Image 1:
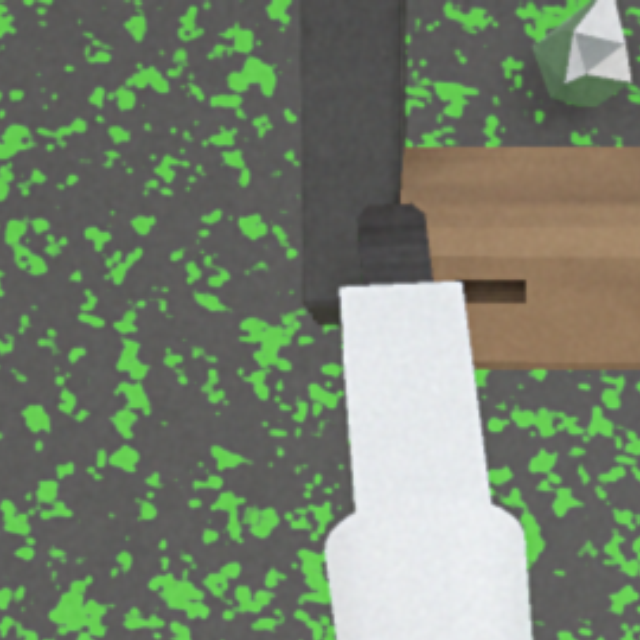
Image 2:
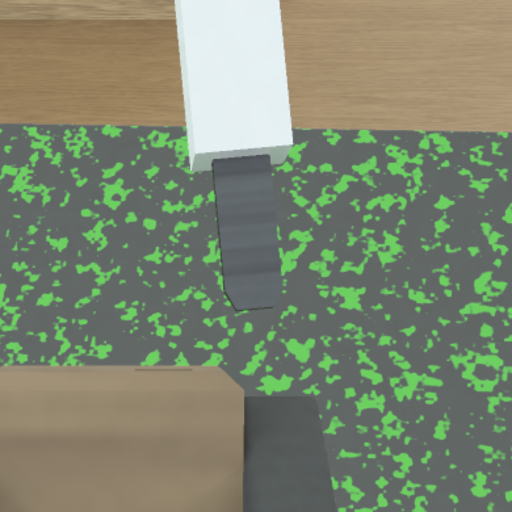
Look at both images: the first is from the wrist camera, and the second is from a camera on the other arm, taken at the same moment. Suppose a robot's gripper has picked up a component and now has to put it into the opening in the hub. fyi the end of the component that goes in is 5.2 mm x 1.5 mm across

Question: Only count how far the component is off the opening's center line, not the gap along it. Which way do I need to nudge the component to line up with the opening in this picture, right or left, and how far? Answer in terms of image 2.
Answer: Left, 8.5 mm

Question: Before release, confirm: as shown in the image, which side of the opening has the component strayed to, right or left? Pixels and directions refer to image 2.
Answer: Right

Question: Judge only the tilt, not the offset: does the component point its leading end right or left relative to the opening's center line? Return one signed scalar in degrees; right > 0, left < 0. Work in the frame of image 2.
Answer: 6

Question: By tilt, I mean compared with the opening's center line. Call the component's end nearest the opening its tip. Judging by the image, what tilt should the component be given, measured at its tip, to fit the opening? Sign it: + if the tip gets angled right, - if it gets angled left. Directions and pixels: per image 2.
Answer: -6°

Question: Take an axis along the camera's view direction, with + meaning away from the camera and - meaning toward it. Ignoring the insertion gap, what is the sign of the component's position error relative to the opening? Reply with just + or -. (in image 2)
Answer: -

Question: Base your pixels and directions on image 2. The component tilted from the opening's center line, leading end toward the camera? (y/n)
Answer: yes

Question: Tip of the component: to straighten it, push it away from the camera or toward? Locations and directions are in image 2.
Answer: Away
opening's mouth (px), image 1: (491, 291)
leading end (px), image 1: (390, 209)
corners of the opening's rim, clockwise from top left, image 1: (455, 279), (526, 279), (526, 303), (455, 303)
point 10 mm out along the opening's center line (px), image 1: (490, 353)
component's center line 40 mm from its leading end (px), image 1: (428, 574)
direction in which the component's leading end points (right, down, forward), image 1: [-0.09, -0.78, 0.62]
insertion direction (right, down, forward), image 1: [0.00, -0.68, 0.74]
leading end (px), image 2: (254, 309)
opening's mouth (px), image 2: (164, 369)
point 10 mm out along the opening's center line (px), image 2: (164, 268)
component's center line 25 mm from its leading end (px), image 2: (228, 37)
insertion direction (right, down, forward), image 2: [0.00, 0.99, 0.13]
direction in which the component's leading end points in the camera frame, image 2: [0.09, 1.00, -0.03]
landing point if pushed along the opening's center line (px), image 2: (253, 377)
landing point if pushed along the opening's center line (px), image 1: (392, 173)
